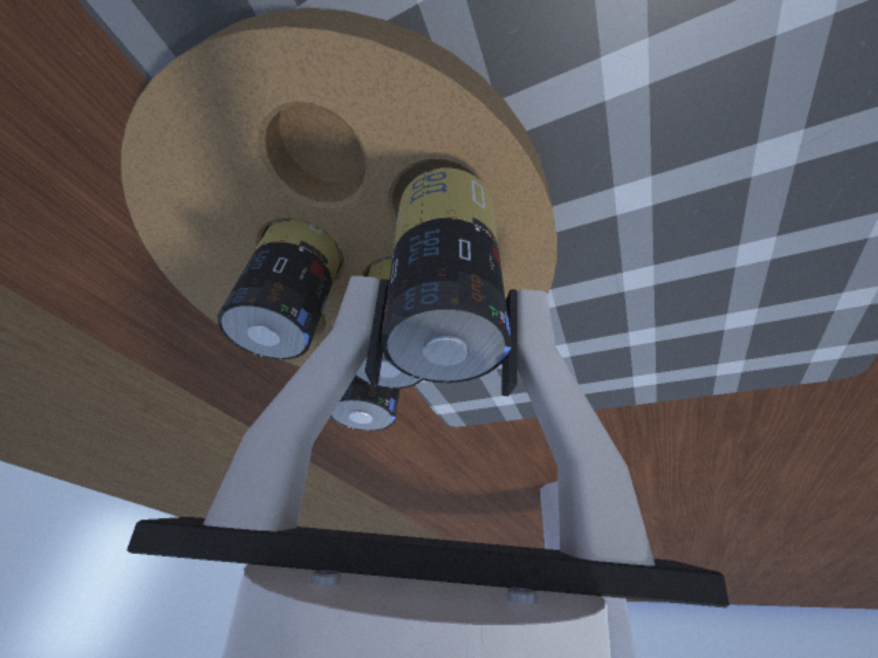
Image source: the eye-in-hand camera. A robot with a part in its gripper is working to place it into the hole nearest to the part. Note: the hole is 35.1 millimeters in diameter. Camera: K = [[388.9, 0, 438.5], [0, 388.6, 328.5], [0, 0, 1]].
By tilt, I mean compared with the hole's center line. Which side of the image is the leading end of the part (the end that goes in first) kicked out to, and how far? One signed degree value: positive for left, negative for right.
3°
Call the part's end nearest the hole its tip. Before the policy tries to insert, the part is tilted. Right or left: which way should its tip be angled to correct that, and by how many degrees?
Right, 3 degrees
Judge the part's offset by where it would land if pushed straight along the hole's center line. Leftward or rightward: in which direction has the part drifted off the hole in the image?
Rightward
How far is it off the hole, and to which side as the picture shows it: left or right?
3.3 mm to the right
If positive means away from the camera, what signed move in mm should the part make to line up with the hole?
+5.2 mm
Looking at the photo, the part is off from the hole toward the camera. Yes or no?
Yes
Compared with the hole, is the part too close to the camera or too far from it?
Too close
